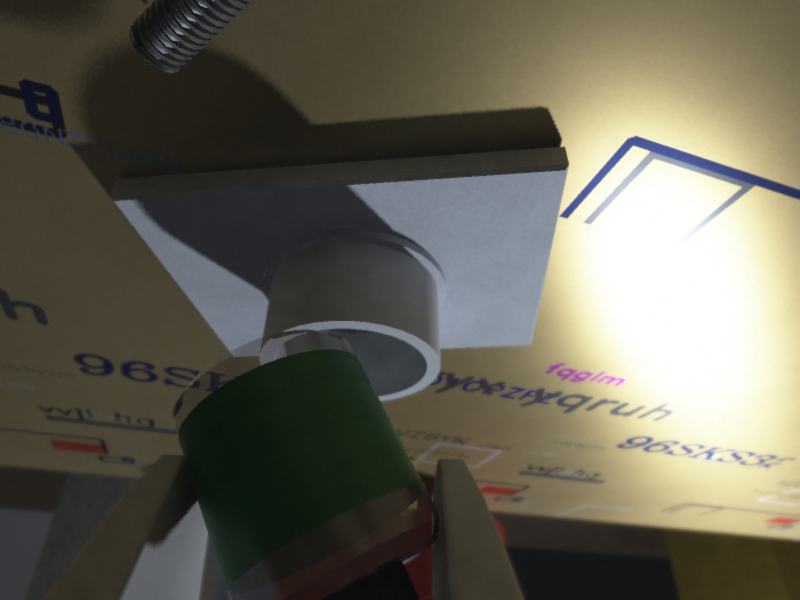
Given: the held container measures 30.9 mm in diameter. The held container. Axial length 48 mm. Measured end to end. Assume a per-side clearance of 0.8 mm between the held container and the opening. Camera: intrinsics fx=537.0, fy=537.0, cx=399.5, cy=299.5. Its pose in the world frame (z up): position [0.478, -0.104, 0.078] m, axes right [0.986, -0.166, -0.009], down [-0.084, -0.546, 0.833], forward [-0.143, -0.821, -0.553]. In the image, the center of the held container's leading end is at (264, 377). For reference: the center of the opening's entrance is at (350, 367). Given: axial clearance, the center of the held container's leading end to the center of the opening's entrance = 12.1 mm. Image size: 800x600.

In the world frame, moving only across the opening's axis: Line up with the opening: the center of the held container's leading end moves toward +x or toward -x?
+x
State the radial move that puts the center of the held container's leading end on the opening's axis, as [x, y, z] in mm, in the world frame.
[8.9, -22.0, 0.0]
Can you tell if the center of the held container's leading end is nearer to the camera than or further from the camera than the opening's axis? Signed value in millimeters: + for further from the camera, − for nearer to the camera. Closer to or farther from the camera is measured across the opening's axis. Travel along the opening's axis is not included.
-17.6
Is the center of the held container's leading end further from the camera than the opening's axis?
no
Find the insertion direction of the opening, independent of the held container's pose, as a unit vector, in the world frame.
[0.00, 0.00, -1.00]
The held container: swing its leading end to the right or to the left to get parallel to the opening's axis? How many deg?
right, 28.2°
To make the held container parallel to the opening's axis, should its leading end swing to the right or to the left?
right
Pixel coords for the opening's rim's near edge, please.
(360, 329)
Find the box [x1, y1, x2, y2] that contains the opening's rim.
[273, 328, 426, 397]
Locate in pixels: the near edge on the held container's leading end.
(261, 337)
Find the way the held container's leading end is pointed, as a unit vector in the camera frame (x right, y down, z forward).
[-0.46, -0.77, 0.44]
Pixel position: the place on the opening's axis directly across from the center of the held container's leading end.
(347, 421)
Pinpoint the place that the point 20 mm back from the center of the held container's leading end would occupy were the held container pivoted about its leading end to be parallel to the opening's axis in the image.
(244, 499)
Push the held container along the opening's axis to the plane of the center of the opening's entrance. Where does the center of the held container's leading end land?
(274, 317)
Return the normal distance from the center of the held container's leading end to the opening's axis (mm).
23.7 mm
